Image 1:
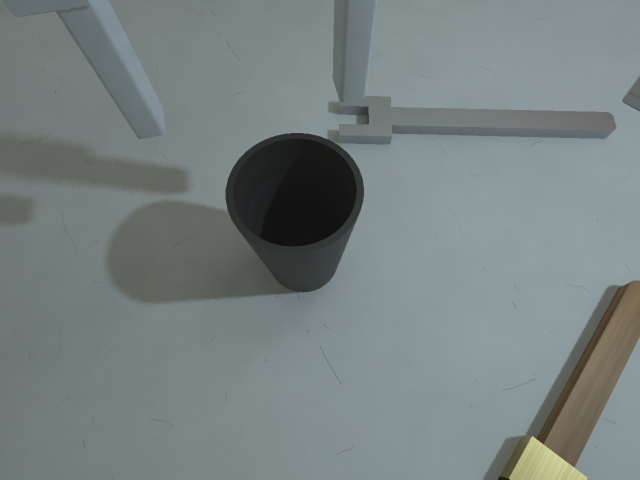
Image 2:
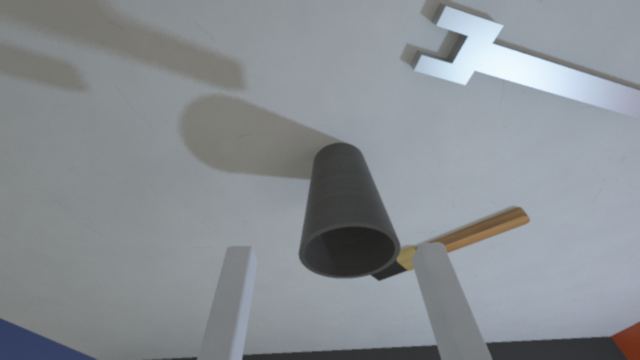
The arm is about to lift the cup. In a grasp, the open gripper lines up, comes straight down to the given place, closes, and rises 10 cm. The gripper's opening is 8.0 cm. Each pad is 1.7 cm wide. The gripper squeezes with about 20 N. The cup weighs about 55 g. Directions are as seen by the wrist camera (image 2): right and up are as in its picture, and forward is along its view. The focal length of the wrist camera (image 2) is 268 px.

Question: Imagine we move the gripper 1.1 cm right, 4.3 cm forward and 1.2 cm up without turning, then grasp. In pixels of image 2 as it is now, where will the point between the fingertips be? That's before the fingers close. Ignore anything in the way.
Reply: [347, 216]

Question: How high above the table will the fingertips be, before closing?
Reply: 7.5 cm

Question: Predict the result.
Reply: It's held firmly, and lifts cleanly.

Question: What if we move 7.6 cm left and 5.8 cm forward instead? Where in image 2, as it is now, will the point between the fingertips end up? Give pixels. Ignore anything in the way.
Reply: [225, 230]

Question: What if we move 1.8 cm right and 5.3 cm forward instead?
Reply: [356, 232]

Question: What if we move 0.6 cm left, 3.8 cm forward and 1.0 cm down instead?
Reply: [323, 252]

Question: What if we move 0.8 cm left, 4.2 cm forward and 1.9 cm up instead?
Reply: [320, 206]

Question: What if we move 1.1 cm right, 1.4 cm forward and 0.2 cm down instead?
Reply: [353, 249]

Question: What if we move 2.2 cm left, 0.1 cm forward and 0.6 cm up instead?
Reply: [292, 240]

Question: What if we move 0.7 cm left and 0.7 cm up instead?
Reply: [320, 238]

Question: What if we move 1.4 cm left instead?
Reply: [307, 252]
